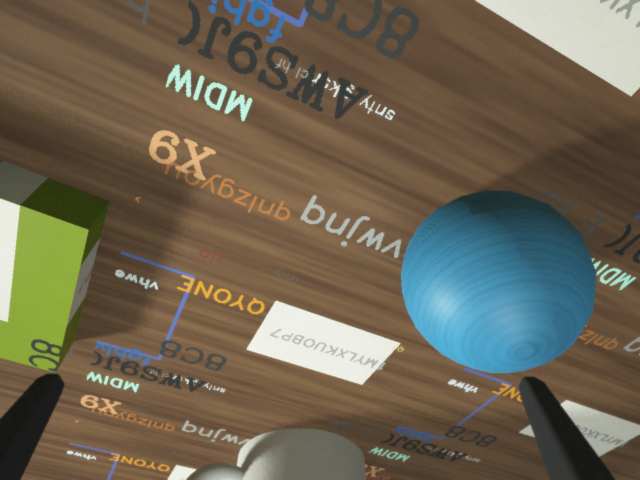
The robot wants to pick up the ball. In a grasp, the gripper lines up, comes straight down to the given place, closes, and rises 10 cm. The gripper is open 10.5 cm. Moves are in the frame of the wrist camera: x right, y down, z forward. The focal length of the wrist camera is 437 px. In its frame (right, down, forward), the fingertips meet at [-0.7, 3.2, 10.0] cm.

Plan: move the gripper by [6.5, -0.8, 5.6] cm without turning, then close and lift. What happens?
It's held firmly, and lifts cleanly.

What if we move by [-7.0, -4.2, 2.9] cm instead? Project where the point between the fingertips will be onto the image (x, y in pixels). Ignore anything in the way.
[60, 208]

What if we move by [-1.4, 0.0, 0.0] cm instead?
[228, 380]
